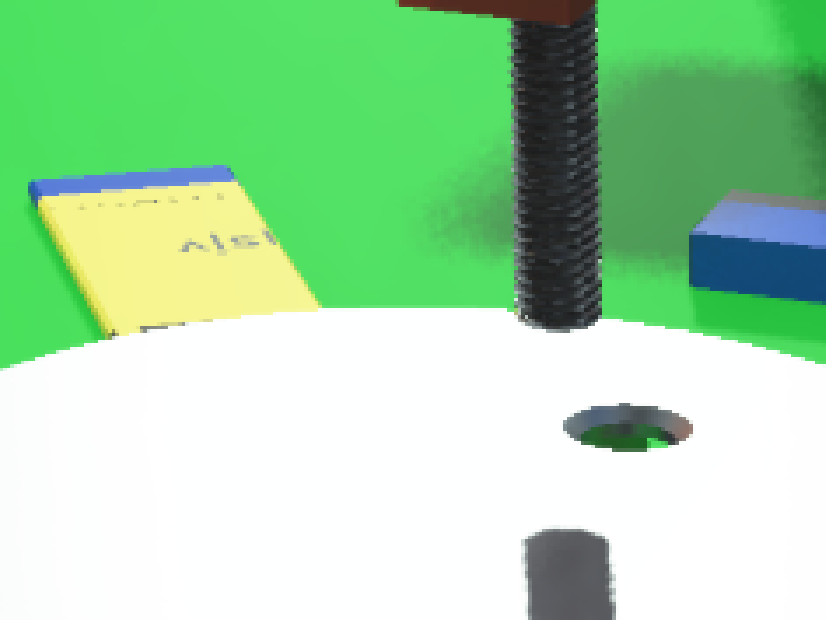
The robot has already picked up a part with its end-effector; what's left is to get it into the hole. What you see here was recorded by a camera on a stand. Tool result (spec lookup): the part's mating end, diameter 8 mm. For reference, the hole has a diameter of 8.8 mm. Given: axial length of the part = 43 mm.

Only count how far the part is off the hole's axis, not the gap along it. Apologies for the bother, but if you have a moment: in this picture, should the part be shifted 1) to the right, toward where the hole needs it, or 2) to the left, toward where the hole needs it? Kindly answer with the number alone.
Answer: 1
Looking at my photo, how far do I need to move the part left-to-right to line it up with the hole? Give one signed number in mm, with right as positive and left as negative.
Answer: +6.1 mm
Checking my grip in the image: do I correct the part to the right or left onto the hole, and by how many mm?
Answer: Right, 6.1 mm
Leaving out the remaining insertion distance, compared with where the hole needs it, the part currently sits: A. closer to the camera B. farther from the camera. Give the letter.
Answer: A
